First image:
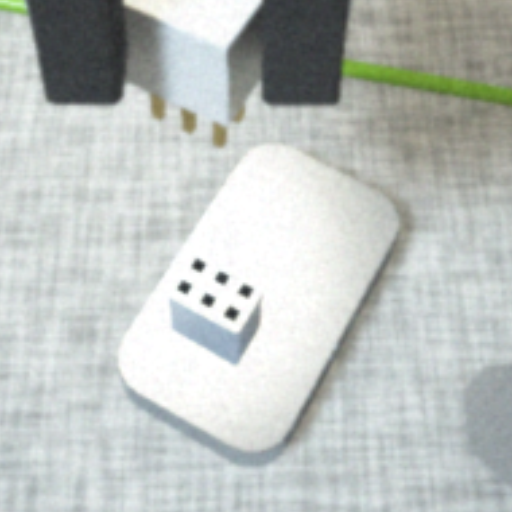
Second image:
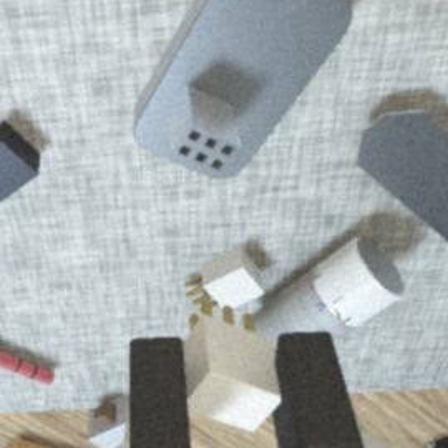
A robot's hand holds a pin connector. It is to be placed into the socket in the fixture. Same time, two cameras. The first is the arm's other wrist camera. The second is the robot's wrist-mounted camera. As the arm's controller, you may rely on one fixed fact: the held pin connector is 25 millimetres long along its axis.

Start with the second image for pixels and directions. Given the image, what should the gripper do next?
Tilt the pin connector's tail end 7° away from the viewer, pivoting on its tip. Shift the pin connector 1.8 mm to the right and 1.4 mm away from the viewer. Then guide it straight in.
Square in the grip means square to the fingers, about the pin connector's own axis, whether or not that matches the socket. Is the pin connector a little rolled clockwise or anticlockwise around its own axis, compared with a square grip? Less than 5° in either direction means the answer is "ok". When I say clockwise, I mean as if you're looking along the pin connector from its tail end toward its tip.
clockwise
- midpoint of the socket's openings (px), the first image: (215, 288)
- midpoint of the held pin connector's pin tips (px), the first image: (198, 117)
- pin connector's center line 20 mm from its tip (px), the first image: (194, 23)
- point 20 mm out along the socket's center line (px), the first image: (214, 242)
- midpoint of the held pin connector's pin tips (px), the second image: (220, 316)
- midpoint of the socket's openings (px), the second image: (206, 151)
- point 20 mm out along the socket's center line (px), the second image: (212, 199)
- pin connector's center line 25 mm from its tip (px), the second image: (232, 403)
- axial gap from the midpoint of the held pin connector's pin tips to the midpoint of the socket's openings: 59.8 mm
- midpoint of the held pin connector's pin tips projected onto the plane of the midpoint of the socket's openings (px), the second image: (198, 147)
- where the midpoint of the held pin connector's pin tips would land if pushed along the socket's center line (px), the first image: (204, 283)
